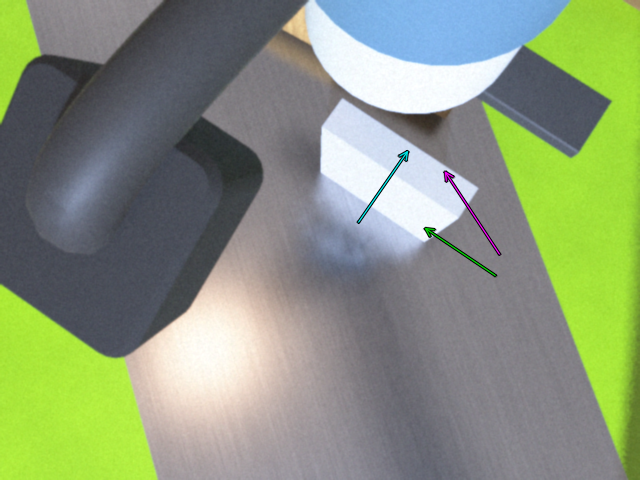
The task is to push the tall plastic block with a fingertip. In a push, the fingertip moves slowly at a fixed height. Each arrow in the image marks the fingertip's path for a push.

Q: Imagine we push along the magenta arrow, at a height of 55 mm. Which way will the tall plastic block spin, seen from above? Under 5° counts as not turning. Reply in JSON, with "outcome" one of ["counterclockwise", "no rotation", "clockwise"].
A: {"outcome": "counterclockwise"}

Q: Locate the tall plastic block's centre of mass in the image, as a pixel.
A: (388, 179)
